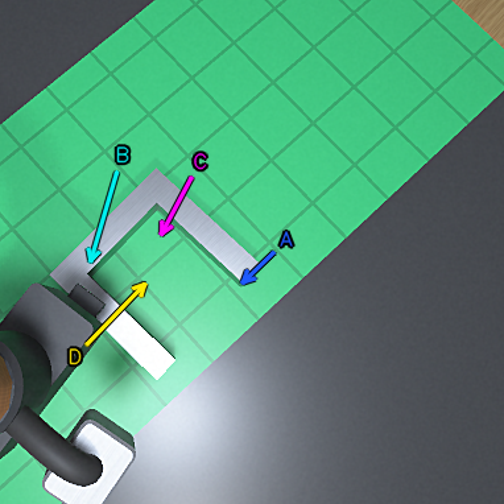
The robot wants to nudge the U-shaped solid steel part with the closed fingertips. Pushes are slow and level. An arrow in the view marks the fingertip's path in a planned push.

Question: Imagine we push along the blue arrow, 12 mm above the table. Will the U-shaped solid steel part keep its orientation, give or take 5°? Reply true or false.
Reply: false
